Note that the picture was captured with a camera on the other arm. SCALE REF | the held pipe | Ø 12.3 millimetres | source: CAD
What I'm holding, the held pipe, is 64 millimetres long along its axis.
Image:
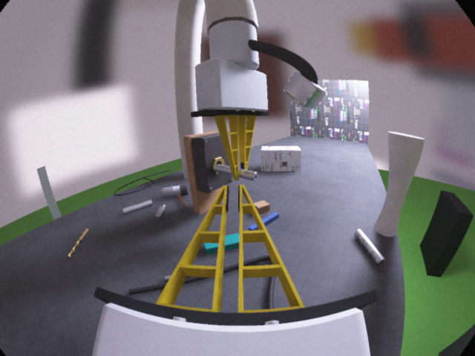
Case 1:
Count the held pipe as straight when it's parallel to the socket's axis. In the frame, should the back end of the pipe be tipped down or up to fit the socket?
up
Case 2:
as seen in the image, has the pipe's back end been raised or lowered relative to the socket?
it's been lowered.
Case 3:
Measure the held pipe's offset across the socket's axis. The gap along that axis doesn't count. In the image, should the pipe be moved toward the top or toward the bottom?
Top
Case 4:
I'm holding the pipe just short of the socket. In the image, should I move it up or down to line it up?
up
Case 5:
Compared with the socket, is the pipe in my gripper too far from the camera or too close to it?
It's too close to the camera.
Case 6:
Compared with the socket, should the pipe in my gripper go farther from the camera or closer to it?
It should go farther from the camera.
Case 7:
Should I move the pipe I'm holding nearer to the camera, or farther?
I should move it farther.
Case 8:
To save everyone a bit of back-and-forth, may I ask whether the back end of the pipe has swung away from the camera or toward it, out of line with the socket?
Away
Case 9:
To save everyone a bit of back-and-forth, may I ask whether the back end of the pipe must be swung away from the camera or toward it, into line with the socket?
Toward
